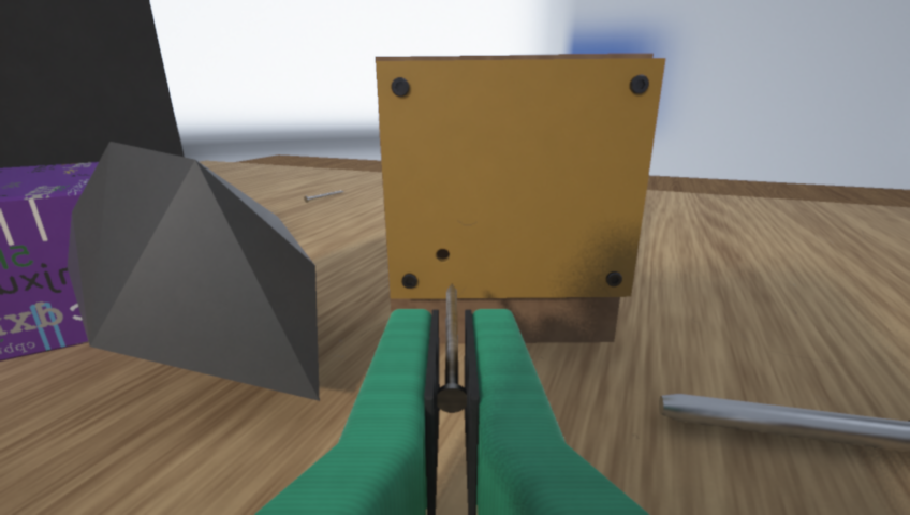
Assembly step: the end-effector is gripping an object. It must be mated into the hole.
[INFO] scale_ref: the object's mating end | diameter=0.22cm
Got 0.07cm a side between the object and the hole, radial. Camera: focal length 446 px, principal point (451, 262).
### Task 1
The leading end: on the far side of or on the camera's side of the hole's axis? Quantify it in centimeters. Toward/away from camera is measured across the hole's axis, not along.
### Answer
Camera's side, 0.13 cm
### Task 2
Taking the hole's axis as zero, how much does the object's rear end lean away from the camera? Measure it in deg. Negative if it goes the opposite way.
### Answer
5
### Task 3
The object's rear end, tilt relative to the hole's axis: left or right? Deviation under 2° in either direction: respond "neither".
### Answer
neither
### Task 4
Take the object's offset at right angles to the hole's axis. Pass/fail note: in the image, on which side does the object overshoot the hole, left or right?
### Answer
Right
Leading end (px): (451, 284)
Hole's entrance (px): (442, 255)
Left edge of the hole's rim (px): (436, 255)
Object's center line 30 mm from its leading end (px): (451, 377)
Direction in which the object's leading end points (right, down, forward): [0.00, -0.44, 0.90]
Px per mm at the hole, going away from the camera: 3.6
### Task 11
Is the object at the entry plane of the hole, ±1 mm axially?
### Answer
No
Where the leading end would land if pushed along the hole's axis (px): (451, 251)
